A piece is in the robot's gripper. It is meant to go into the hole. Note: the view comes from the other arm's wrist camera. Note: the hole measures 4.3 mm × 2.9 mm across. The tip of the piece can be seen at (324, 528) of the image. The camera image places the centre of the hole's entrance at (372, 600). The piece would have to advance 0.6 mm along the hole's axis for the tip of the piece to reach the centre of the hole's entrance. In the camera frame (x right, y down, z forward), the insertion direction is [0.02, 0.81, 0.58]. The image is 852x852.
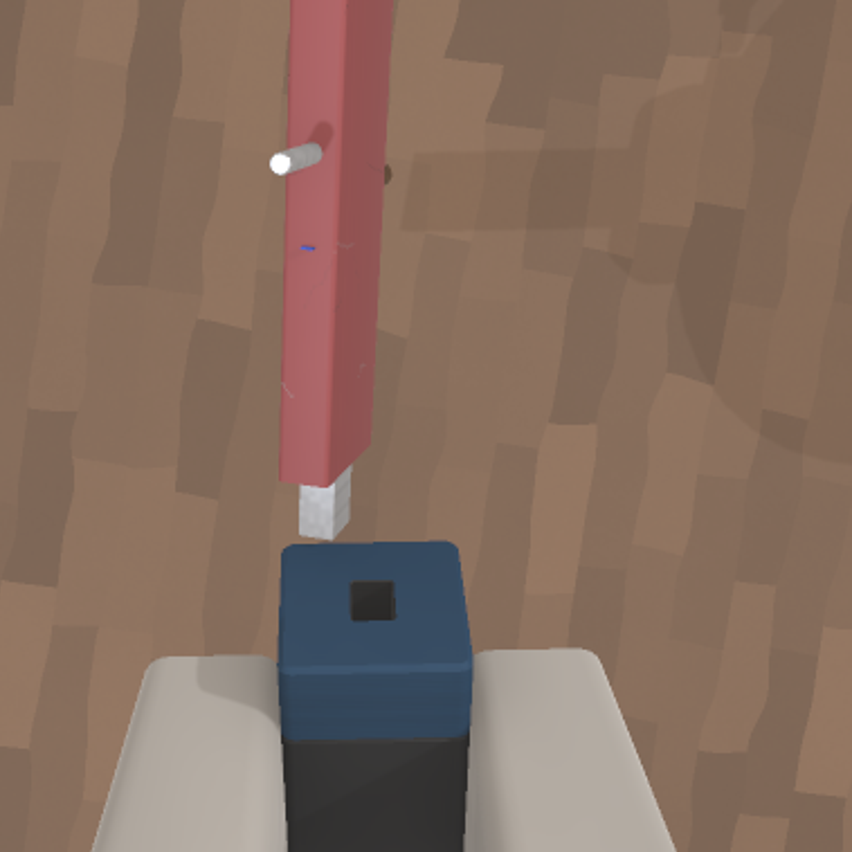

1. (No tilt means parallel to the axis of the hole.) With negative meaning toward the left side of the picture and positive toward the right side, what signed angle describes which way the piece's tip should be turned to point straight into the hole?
+3.3°

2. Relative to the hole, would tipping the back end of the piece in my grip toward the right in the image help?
No

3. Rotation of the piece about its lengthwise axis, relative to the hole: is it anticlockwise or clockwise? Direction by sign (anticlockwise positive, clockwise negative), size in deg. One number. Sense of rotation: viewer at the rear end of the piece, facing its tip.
-18.4

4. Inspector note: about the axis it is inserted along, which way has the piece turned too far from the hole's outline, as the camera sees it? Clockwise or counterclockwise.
clockwise

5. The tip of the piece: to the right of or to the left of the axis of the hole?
Left

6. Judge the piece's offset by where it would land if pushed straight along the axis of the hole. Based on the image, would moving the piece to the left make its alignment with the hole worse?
Yes

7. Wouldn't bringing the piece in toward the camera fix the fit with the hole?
Yes

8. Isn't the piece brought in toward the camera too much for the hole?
No

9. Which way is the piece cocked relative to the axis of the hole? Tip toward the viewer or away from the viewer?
Toward

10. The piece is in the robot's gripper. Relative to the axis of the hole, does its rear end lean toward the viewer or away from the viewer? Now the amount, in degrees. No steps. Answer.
Away, 13.5°

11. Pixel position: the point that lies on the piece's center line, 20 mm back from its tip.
(334, 256)

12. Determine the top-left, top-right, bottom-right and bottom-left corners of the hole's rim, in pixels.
(350, 581), (392, 580), (394, 619), (352, 620)

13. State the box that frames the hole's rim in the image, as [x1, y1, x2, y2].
[350, 580, 394, 620]

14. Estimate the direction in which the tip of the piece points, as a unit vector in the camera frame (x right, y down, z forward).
[-0.04, 0.92, 0.38]

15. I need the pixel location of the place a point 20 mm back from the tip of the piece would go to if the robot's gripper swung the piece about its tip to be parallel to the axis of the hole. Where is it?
(316, 278)

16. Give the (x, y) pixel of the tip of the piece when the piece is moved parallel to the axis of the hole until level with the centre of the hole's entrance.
(324, 535)
